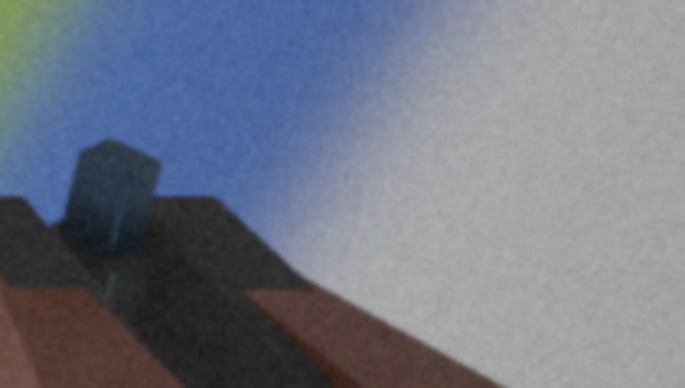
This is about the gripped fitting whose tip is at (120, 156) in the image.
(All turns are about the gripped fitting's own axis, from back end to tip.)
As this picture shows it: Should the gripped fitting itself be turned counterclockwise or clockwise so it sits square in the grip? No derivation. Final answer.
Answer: clockwise
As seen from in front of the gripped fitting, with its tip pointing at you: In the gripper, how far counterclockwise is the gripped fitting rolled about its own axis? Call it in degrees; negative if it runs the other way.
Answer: 30
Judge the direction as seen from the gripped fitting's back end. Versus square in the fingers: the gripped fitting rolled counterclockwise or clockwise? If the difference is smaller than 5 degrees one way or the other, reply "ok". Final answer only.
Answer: clockwise
